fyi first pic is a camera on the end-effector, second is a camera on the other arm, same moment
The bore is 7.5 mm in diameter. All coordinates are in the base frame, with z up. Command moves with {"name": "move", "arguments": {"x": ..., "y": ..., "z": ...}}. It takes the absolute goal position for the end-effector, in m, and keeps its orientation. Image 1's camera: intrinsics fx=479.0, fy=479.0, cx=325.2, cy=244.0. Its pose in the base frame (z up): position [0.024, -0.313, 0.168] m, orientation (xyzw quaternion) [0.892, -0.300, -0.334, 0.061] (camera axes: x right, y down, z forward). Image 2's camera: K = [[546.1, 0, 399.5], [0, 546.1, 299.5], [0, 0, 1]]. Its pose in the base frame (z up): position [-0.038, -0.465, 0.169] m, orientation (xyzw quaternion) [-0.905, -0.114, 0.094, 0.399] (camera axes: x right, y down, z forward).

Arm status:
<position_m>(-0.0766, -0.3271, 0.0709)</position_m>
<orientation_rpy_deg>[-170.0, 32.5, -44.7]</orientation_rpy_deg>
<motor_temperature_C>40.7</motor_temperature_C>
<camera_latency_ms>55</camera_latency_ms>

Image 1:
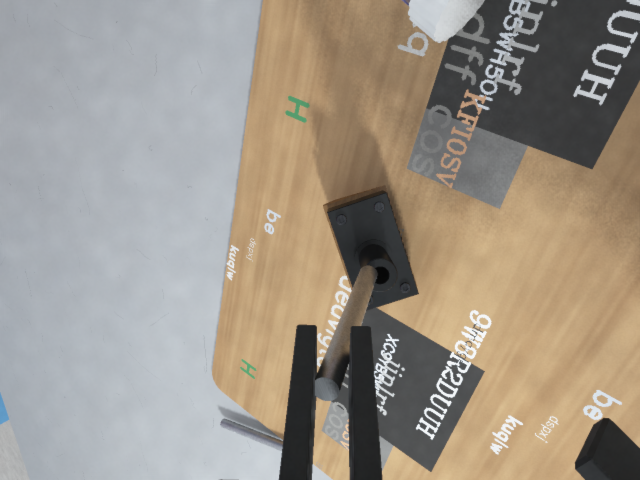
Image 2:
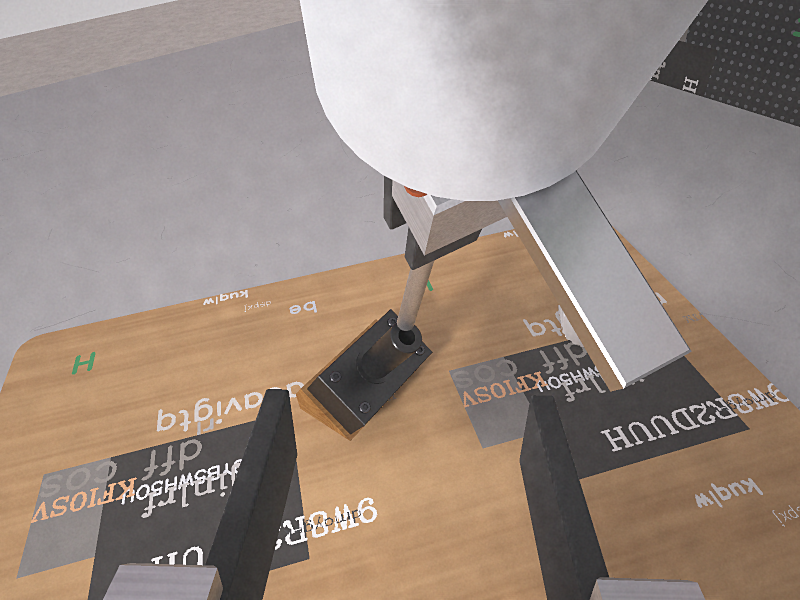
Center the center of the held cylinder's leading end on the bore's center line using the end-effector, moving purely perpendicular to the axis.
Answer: {"name": "move", "arguments": {"x": -0.0742, "y": -0.3308, "z": 0.0684}}
